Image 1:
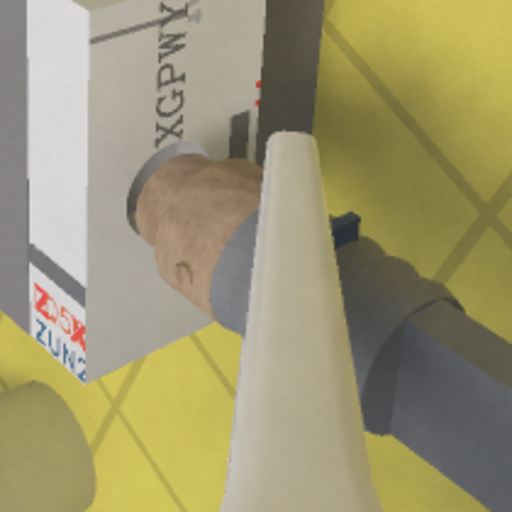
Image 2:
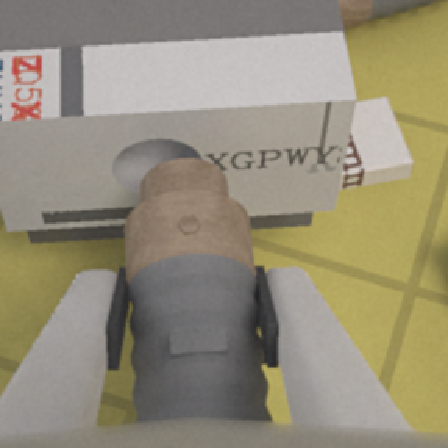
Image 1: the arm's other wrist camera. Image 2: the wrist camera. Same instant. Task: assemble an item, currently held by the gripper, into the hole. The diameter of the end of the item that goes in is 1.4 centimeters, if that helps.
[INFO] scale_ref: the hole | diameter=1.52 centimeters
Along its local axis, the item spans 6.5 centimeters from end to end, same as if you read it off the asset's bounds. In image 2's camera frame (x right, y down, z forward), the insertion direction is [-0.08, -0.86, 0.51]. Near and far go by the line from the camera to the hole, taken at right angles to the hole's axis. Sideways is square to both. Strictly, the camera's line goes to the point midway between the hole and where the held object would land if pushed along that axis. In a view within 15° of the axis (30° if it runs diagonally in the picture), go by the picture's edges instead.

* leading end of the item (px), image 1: [175, 198]
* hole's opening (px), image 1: [169, 190]
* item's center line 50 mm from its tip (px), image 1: [455, 395]
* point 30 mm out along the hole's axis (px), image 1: [315, 293]
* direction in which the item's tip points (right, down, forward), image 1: [-0.67, -0.37, 0.65]
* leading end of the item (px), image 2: [183, 183]
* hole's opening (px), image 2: [157, 168]
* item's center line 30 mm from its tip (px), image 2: [197, 355]
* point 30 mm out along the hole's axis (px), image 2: [168, 329]
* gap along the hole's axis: 7 mm
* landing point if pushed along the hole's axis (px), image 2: [180, 149]
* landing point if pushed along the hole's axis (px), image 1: [144, 176]
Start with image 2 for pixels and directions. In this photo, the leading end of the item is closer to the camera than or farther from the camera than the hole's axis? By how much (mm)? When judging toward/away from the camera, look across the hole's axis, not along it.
closer, 5 mm
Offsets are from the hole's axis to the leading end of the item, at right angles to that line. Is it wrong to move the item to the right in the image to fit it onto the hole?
Yes
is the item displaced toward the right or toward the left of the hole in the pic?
toward the right
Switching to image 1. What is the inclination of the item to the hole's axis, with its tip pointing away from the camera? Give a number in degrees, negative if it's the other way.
0
